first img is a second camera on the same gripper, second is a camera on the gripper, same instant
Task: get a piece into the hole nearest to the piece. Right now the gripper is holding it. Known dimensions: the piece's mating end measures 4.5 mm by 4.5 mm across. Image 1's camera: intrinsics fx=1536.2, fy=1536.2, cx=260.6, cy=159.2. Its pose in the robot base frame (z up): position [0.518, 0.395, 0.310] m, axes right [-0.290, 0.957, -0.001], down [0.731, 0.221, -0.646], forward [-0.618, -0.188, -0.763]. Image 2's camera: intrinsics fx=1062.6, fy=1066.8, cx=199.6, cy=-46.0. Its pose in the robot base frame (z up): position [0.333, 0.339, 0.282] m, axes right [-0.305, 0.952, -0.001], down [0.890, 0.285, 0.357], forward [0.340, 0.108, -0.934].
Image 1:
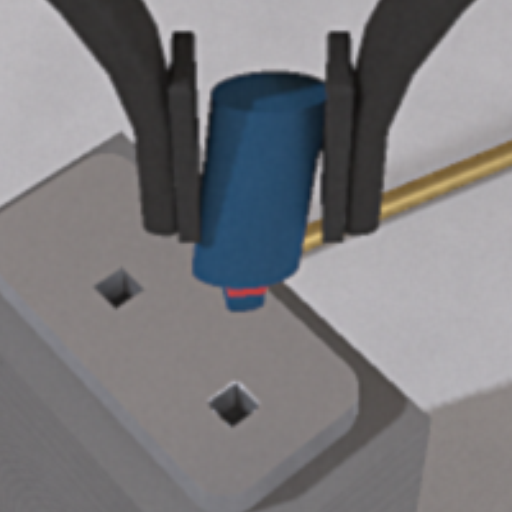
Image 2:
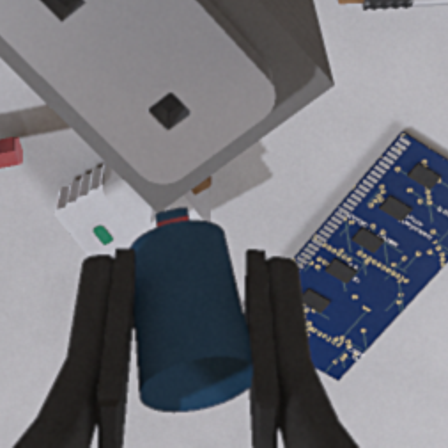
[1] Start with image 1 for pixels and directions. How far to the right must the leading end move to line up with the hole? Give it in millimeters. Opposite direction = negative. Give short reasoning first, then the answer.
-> Leading end at (240, 303), hole at (233, 404)
Gap along the axis ≈ 26.3 mm
Pushed straight in, it lands at (243, 416)
Its miss has a component of 8.9 px to the right
Scale that way ≈ 7.47 px/mm
Offset = 8.9 / 7.47 = 1.2 mm
So: -1.2

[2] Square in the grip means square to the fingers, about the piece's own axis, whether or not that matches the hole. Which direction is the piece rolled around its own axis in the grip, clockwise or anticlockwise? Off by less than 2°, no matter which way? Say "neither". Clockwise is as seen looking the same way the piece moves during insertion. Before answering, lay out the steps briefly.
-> Across its leading end, its midline runs from (229, 304) to (252, 302)
Square in the fingers, that would run from (229, 302) to (252, 303)
So it's rolled about 11° anticlockwise
So: anticlockwise

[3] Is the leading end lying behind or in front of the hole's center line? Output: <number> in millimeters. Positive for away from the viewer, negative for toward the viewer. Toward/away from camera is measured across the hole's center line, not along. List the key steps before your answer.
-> Image 1: leading end at (240, 303), hole at (233, 404)
Image 2: leading end at (173, 217), hole at (169, 111)
Let g be the gap along the axis, d the offset away from image 1's camera, and s the offset to the right in image 1
s ≈ 1.2 mm
In image 1 it looks 12.0 mm out along the axis: 0.52 g + 0.86 d = 12.0
In image 2 it looks 14.4 mm out along the axis: 0.49 g - 0.87 d - 0.07 s = 14.4
Solving: g = 26.2 mm, d = -1.9 mm
So: -1.9

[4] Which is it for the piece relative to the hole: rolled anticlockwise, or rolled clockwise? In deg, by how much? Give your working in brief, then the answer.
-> Across its leading end, its midline runs from (229, 304) to (252, 302)
Matched to the hole, that would run from (232, 308) to (249, 297)
So it's rolled about 30° clockwise
So: clockwise, 30°

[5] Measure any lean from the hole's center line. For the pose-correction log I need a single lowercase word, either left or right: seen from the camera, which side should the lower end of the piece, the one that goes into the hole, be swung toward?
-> right

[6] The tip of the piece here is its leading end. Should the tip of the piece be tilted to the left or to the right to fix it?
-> The tip should be tilted to the right.

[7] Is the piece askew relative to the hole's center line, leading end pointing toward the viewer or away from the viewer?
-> toward

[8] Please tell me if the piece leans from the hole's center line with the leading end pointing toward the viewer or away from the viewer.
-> toward

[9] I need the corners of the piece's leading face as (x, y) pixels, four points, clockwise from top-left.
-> (227, 295), (249, 293), (254, 310), (231, 313)

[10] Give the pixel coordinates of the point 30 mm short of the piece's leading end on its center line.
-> (266, 123)

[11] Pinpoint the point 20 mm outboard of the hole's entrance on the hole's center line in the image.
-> (231, 319)

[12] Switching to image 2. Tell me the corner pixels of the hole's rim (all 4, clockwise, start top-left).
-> (146, 109), (171, 91), (192, 113), (167, 131)

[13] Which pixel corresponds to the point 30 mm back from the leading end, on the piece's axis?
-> (194, 356)

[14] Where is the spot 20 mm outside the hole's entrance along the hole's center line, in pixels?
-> (165, 181)

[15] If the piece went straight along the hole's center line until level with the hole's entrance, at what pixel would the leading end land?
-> (177, 121)

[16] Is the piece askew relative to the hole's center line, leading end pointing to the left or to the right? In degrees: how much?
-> left, 6°

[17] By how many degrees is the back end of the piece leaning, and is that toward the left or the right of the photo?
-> 6°, toward the right.

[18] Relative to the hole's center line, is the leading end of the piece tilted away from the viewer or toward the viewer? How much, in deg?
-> away, 5°
